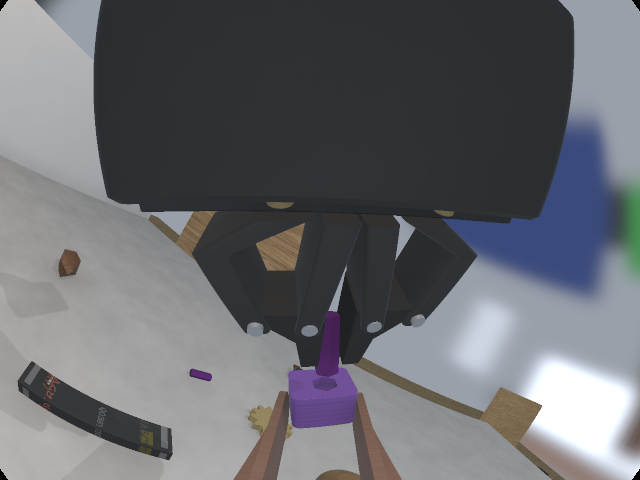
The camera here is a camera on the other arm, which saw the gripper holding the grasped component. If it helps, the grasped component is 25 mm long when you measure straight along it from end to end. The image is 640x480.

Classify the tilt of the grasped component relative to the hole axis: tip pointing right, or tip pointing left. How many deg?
Right, 1°
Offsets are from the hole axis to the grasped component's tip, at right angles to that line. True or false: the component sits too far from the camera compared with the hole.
False
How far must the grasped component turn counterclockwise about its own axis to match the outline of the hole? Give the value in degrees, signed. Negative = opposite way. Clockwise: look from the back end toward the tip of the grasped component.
2
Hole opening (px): [324, 383]
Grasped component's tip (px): [326, 371]
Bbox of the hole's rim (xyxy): [312, 376, 337, 390]
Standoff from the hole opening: 8 mm
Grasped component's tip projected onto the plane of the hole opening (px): [325, 386]
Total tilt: 5°
